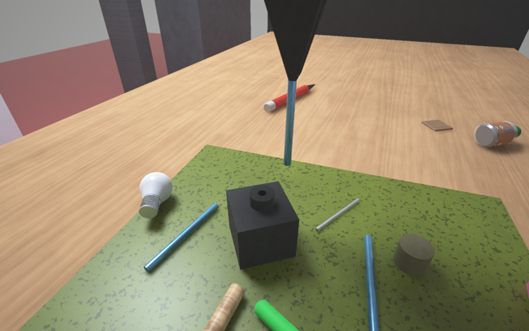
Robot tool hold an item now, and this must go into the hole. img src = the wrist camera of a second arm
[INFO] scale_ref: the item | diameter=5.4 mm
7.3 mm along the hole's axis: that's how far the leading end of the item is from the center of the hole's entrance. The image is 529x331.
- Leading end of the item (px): x=287, y=164
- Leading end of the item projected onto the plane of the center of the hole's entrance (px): x=286, y=172
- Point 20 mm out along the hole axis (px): x=262, y=168
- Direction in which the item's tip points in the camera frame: [-0.01, 0.88, 0.47]
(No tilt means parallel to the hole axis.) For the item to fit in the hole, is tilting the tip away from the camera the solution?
Yes
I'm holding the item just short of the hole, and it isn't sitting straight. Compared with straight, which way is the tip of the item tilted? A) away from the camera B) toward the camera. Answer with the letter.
B
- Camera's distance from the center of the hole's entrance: 18.7 cm
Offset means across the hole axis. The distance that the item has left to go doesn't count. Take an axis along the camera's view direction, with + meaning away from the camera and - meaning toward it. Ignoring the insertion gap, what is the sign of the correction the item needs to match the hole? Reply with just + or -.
-
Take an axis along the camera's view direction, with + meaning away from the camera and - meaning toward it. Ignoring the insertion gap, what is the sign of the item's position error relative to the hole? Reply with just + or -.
+
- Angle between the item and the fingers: 6°
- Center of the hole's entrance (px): x=262, y=192
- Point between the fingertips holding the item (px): x=295, y=77
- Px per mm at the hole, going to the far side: 1.0
